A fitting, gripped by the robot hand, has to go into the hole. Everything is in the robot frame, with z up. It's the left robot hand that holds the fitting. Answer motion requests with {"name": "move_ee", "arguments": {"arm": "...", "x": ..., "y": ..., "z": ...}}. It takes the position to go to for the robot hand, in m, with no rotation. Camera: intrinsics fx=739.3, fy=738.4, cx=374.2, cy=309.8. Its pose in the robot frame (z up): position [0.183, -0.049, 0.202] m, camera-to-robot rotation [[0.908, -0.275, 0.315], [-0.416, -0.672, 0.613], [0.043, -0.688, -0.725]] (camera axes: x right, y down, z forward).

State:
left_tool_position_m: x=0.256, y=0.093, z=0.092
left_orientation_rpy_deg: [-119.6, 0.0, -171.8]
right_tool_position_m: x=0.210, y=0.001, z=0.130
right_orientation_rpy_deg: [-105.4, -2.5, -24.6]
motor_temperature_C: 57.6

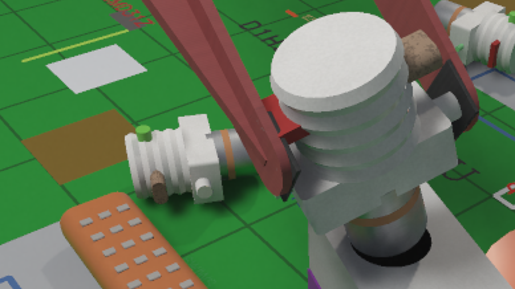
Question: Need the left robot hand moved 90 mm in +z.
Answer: {"name": "move_ee", "arguments": {"arm": "left", "x": 0.256, "y": 0.093, "z": 0.182}}
